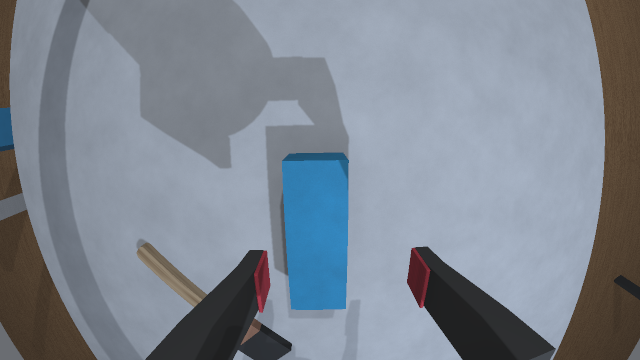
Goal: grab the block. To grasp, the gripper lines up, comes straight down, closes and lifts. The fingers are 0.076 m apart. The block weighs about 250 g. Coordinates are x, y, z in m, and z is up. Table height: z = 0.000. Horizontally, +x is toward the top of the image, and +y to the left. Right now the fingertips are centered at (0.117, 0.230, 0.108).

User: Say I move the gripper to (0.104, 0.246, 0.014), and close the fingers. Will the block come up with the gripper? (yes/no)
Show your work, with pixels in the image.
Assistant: Open fingertips: (270, 227) and (357, 226)
Their height above the table: 0.014 m
Way in: clear.
The fingers overlap it by 0.034 m from their tips.
Width at the pads: 0.046 m
Once gripped, the pads press on it head-on.
Weight: about 250 g
Center of mass: (317, 232), 0.001 m horizontally from the middle of where it's gripped
The pads can hold that.
Answer: yes
